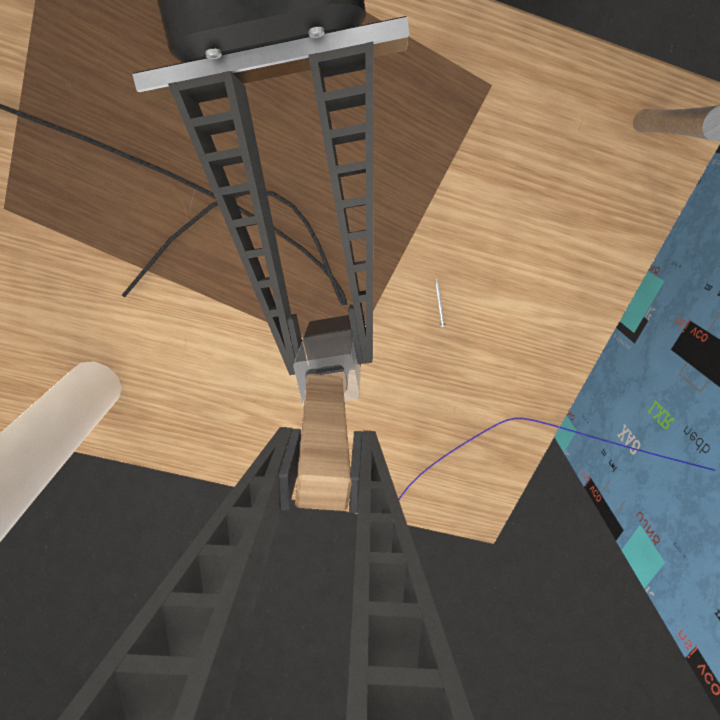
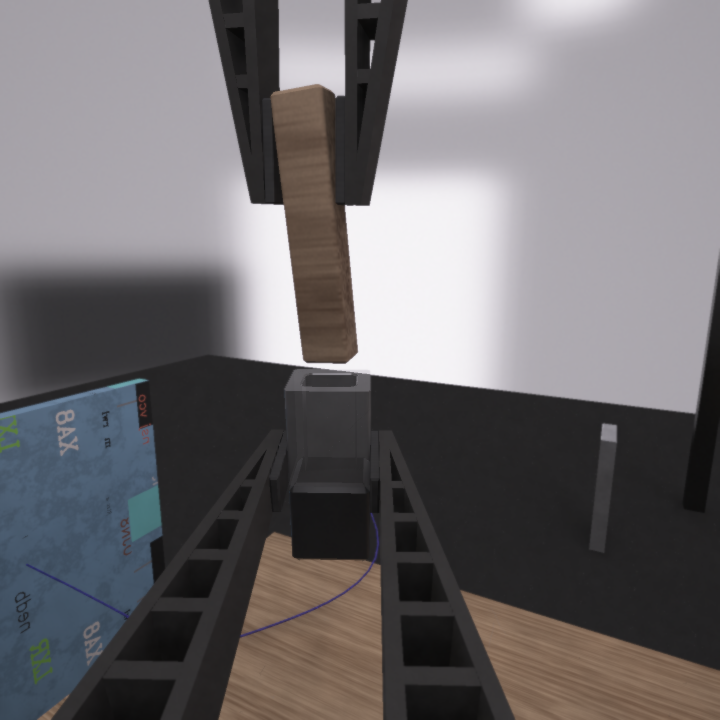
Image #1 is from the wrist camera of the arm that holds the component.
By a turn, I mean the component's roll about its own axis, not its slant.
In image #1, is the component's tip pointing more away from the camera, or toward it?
Away
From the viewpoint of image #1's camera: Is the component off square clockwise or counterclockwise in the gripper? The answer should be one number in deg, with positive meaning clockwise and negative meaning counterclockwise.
6.1
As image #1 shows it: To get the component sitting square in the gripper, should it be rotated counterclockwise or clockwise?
Counterclockwise
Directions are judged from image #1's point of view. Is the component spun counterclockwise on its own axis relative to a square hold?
No
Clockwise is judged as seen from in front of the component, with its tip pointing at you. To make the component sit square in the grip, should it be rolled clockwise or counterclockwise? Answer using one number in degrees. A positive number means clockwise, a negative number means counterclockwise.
6.1
